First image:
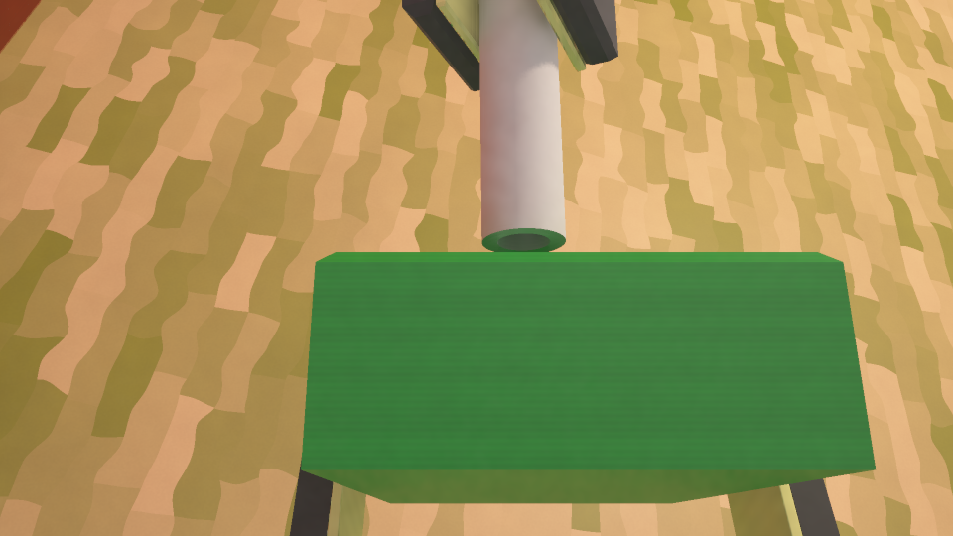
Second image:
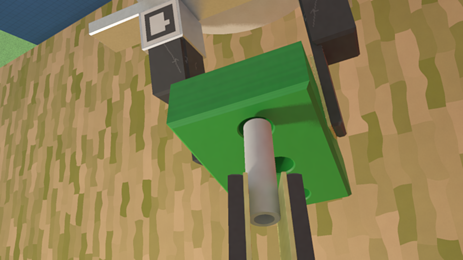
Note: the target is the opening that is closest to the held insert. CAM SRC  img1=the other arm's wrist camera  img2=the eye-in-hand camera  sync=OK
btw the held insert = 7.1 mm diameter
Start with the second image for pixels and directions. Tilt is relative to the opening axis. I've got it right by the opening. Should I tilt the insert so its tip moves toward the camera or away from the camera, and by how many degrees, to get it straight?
Tip toward the camera, 2°
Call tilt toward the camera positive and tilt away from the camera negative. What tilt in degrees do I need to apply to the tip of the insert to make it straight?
+2°
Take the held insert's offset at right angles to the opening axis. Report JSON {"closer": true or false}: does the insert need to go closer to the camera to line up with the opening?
{"closer": false}
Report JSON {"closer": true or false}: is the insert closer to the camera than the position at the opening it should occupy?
{"closer": true}
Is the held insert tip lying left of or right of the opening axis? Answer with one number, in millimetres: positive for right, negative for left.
0.4
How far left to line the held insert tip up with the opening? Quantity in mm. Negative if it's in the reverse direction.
0.4
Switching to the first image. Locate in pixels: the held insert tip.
(523, 242)
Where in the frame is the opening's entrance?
(540, 288)
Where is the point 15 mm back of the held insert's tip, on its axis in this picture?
(519, 85)
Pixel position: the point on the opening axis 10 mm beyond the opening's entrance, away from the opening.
(537, 185)
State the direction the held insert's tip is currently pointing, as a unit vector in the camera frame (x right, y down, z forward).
[0.01, 0.96, -0.29]
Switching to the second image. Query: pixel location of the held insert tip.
(257, 127)
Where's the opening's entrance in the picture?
(255, 129)
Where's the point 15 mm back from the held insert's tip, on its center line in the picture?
(261, 176)
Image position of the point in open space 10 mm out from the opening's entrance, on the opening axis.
(258, 159)
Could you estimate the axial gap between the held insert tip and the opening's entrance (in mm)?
2.9
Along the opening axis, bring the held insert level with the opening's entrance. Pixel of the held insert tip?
(256, 119)
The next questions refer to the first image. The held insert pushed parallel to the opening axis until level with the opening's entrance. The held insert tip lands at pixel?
(524, 275)
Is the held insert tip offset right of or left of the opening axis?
left
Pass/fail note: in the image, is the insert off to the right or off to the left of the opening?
Off to the left
